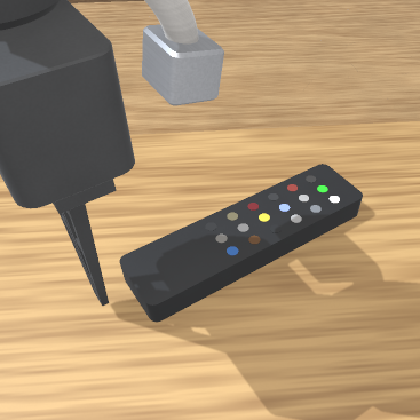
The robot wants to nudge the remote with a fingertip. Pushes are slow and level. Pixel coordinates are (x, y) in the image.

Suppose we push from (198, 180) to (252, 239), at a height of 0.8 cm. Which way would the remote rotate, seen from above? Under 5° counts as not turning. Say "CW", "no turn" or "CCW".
no turn
